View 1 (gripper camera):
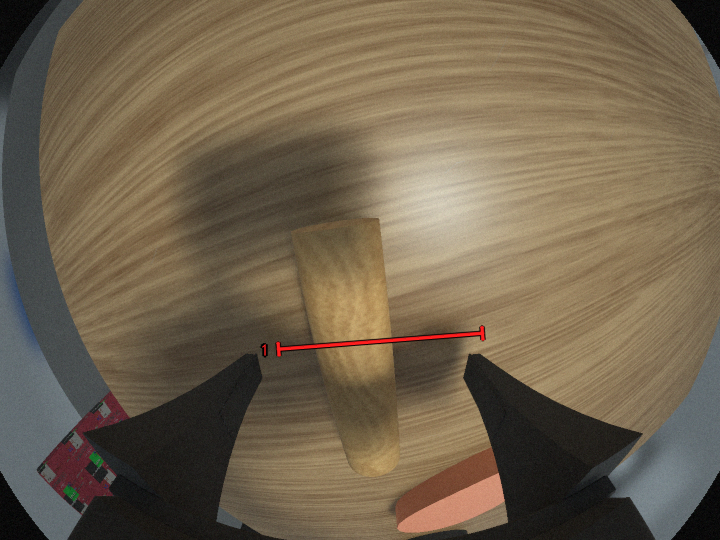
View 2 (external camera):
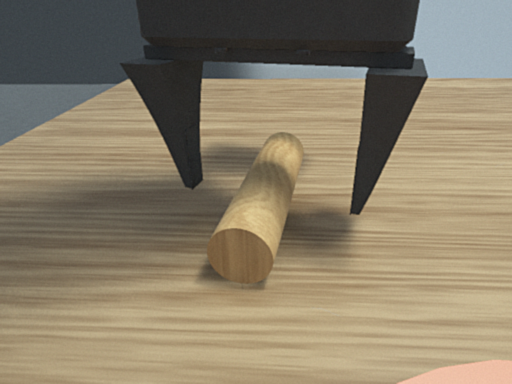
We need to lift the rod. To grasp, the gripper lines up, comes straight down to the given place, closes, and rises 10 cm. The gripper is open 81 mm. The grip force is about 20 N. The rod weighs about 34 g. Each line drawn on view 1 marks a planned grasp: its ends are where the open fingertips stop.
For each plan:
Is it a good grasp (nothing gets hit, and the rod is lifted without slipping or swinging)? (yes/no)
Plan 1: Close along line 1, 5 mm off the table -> yes
